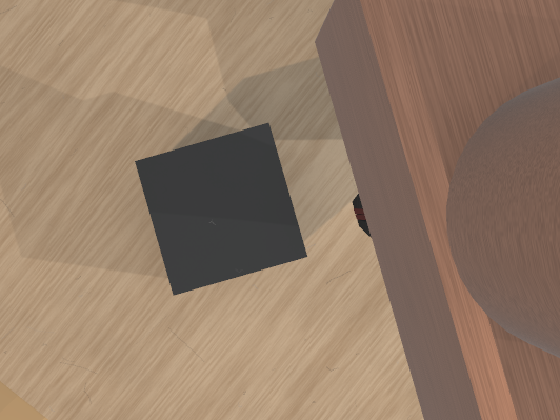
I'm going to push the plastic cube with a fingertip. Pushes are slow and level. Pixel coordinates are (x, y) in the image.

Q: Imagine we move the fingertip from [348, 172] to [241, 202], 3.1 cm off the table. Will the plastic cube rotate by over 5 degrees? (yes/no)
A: no
